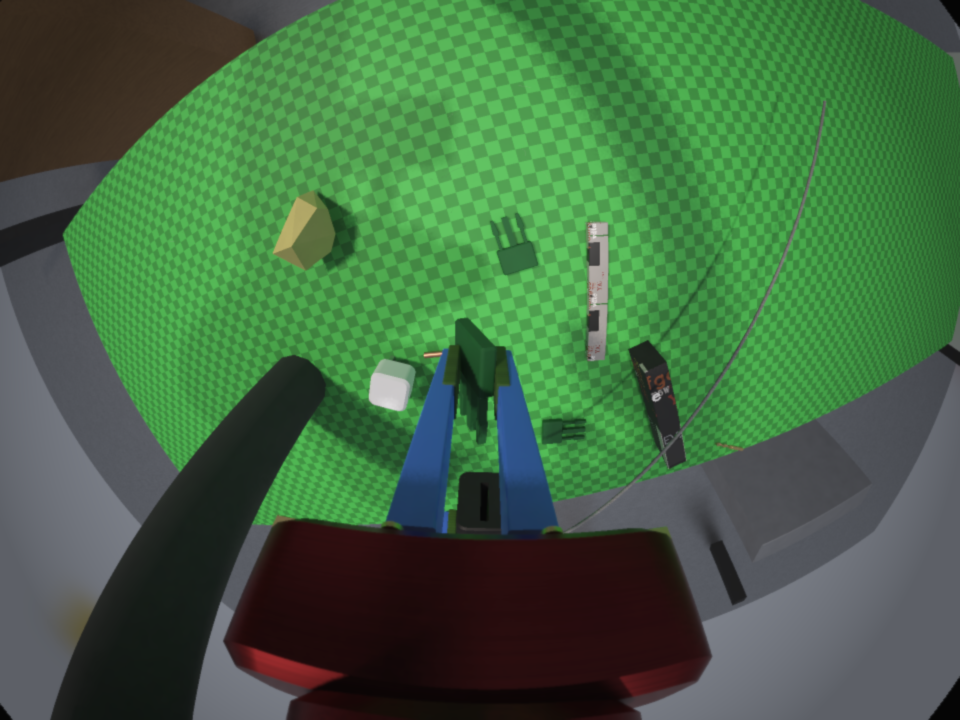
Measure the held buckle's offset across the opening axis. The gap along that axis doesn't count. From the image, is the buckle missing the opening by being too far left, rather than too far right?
Yes
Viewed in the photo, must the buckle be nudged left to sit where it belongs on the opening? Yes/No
No
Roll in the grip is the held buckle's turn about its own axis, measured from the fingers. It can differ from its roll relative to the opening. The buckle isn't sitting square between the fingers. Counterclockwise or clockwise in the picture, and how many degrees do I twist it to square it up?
Clockwise, 21.9°
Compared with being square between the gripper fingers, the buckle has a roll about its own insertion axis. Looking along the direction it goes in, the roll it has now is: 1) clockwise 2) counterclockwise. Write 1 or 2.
2
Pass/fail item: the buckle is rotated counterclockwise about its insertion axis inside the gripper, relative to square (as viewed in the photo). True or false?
True
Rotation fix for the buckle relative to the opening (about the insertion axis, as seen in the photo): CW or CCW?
CW
